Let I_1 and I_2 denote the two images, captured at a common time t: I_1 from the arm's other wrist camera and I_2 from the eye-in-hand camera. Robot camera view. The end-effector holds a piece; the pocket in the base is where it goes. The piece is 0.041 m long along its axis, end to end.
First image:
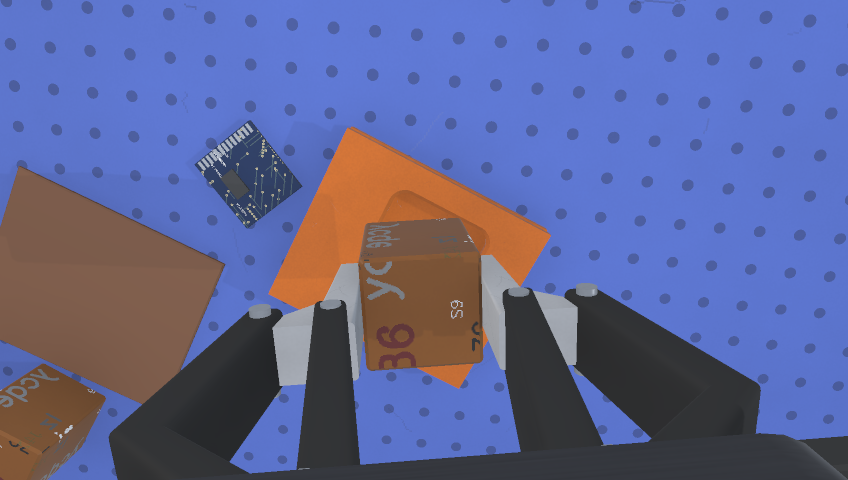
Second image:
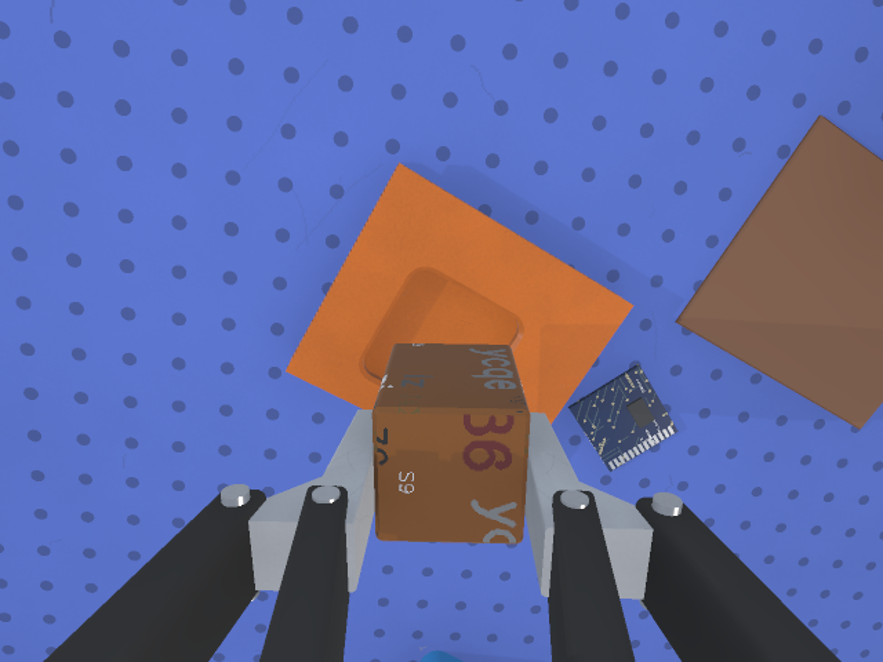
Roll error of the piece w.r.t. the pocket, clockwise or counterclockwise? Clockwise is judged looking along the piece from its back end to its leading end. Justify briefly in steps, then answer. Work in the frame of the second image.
Across its leading end, its midline runs from (397, 396) to (505, 398)
Matched to the pocket, that would run from (404, 371) to (497, 422)
So it's rolled about 30° counterclockwise
Final answer: Counterclockwise

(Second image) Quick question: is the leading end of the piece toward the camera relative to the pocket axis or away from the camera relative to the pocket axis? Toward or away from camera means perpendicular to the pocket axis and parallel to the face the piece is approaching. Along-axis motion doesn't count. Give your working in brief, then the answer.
The second image: leading end at (451, 397), pocket at (441, 347)
The first image: leading end at (415, 265), pocket at (421, 257)
Let g be the gap along the axis, d the offset away from the second image's camera, and s the offset to the right in the second image
s ≈ -0.6 mm
In the second image it looks 13.4 mm out along the axis: 0.35 g + 0.94 d = 13.4
In the first image it looks 3.1 mm out along the axis: 0.28 g - 0.86 d + 0.42 s = 3.1
Solving: g = 26.0 mm, d = 4.6 mm
Final answer: Away

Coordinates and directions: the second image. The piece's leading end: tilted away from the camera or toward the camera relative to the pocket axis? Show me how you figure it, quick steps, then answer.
Leading end at (451, 397)
30 mm back along its center line: (450, 453)
If it were straight, that would be at (464, 455)
The difference has a component of 4.8 px toward the camera
At about 4.05 px/mm, that's 4.8 / 4.05 = 1.2 mm
Its back end leans asin(1.2 / 30) = 2° that way, so its leading end points away from the camera
Final answer: Away

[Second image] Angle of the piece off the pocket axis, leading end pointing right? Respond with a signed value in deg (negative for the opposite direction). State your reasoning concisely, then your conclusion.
Leading end at (451, 397)
30 mm back along its center line: (450, 453)
If it were straight, that would be at (464, 455)
The difference has a component of 13.6 px left
At about 4.61 px/mm, that's 13.6 / 4.61 = 3.0 mm
Its back end leans asin(3.0 / 30) = 6° that way, so its leading end points right
Final answer: 6
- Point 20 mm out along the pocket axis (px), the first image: (418, 273)
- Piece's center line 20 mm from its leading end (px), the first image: (418, 286)
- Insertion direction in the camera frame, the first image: [0.05, -0.24, 0.97]
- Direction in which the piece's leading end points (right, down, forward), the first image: [-0.06, -0.26, 0.96]
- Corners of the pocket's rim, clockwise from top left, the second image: (419, 264), (526, 325), (462, 423), (357, 370)
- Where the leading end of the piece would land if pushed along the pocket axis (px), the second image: (442, 361)
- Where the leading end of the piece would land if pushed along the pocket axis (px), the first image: (419, 245)
